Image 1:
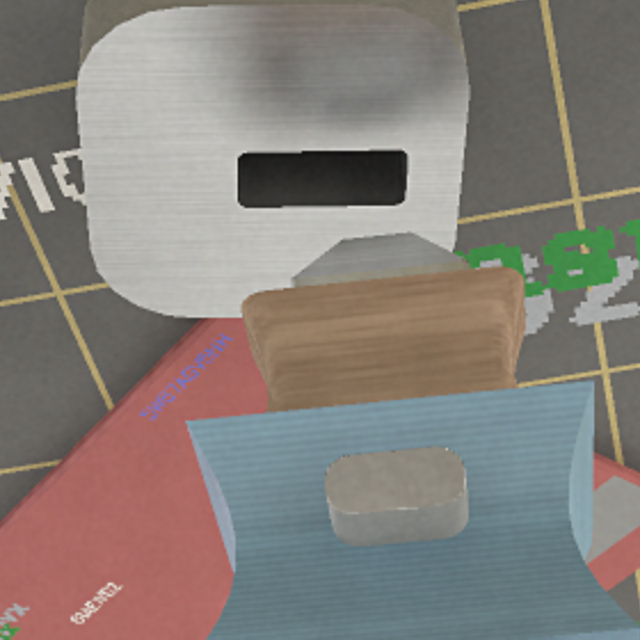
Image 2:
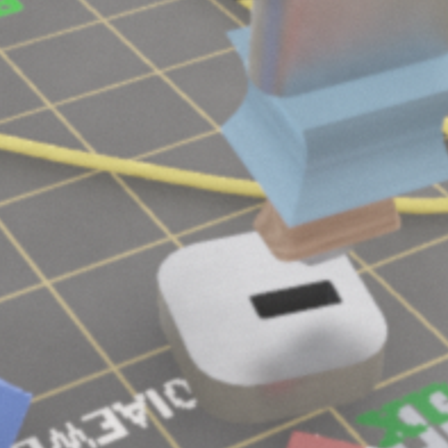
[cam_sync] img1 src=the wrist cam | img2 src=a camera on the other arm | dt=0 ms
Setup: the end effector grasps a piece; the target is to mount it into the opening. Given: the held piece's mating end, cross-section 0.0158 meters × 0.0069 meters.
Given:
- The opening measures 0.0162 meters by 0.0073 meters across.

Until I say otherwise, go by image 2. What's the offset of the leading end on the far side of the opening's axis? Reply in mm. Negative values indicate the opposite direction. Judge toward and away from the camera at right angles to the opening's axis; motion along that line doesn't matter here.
1.8
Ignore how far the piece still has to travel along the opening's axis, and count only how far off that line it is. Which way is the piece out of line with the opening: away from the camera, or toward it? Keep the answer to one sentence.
It is out of line away from the camera.
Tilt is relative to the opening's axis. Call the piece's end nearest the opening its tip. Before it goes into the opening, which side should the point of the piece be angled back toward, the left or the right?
It should be angled back toward the right.
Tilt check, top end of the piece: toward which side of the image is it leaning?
Right
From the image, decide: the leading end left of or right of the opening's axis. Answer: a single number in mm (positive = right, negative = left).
4.3
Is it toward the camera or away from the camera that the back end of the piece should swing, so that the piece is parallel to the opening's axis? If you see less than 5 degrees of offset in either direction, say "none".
away
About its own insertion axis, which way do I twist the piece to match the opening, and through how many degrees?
Clockwise, through 8 degrees.
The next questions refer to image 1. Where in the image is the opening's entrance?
(322,179)
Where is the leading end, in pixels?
(378,245)
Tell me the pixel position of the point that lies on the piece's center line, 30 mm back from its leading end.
(406,546)
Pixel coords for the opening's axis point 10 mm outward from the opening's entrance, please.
(327,255)
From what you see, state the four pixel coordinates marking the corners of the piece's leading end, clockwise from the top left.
(339,239), (413,231), (415,251), (343,258)
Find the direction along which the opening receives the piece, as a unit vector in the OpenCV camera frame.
[-0.02, -0.64, 0.77]
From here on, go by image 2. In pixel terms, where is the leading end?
(322,256)
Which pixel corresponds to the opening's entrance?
(295,299)
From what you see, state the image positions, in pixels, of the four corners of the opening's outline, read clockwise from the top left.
(247,295), (330,278), (344,303), (260,320)
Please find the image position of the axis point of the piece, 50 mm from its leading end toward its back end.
(356,25)
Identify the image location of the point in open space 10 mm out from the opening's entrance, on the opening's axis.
(298,256)
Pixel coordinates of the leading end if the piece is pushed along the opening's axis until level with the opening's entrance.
(319,294)
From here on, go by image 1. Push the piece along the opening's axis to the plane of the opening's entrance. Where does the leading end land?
(371,178)
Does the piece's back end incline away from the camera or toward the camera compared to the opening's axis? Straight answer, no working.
away
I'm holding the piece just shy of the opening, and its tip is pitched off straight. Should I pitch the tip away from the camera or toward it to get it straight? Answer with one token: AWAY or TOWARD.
AWAY
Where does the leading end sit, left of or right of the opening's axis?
right
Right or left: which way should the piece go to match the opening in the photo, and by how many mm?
Left, 4.7 mm
